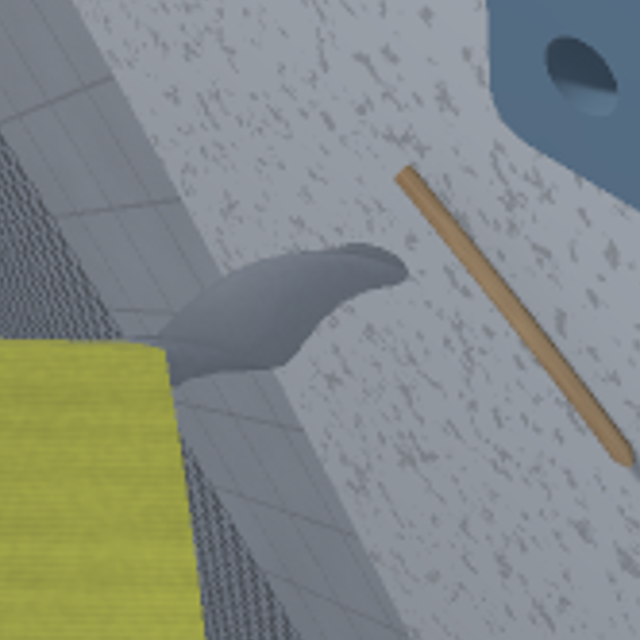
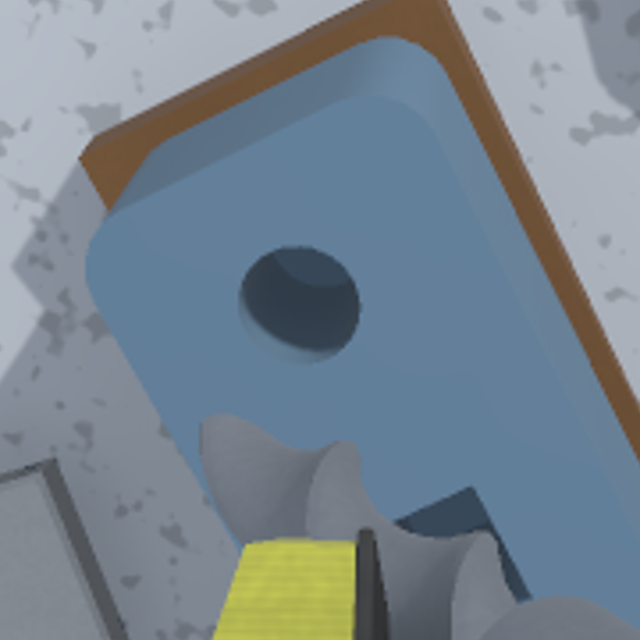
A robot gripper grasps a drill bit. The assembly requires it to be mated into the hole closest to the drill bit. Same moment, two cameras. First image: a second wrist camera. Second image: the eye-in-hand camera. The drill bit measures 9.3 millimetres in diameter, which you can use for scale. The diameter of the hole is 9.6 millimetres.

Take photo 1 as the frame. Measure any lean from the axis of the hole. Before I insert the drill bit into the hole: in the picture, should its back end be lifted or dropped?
Dropped

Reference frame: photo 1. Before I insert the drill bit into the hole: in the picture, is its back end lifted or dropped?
Lifted

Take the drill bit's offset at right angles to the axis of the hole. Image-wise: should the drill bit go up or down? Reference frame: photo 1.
Up

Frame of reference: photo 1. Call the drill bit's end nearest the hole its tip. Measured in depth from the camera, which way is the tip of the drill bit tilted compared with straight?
Away from the camera
